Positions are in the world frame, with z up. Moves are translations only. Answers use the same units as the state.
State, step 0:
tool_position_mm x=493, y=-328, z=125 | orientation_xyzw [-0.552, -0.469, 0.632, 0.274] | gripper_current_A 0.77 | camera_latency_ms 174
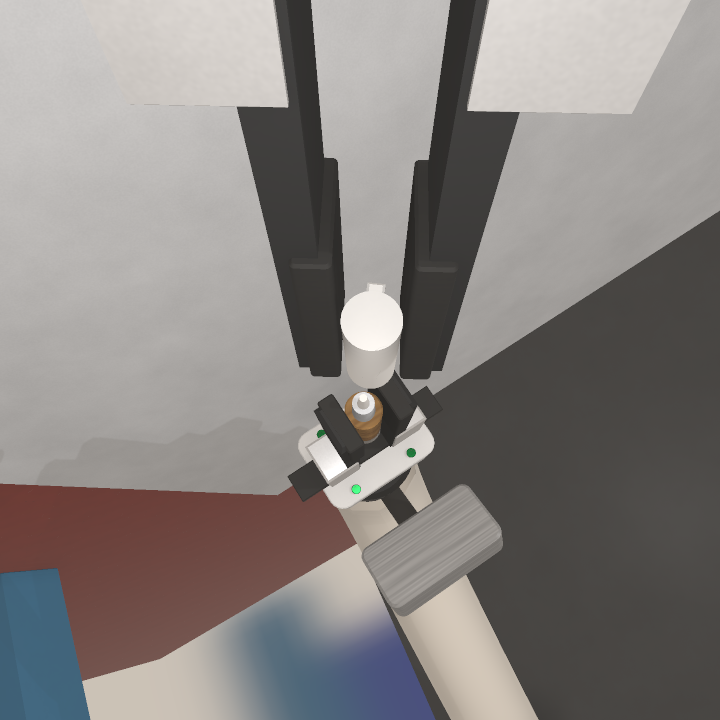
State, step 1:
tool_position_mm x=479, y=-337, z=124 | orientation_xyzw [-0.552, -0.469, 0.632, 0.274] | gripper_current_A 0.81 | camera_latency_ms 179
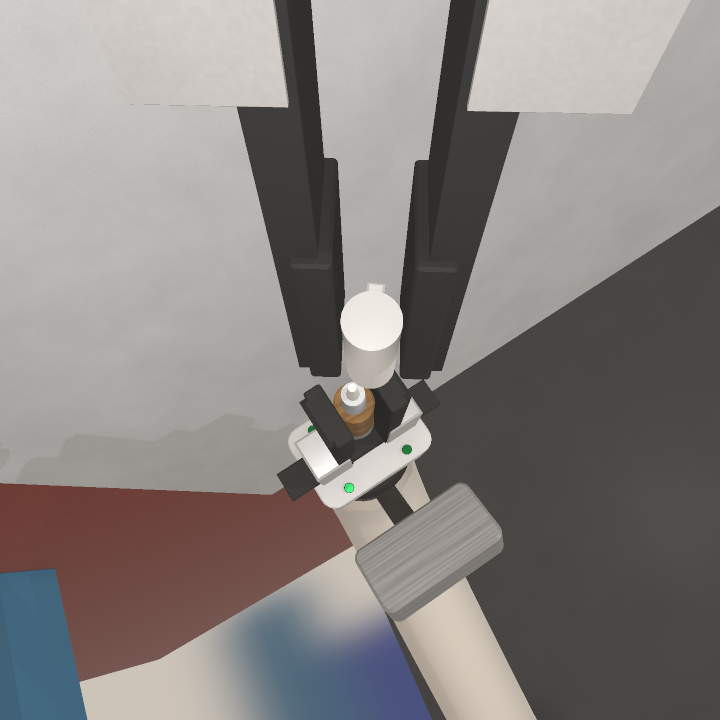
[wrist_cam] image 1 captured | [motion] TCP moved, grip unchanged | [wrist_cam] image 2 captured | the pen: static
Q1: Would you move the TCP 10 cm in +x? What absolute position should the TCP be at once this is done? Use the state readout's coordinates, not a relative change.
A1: x=579, y=-337, z=124
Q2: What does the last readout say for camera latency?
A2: 179 ms
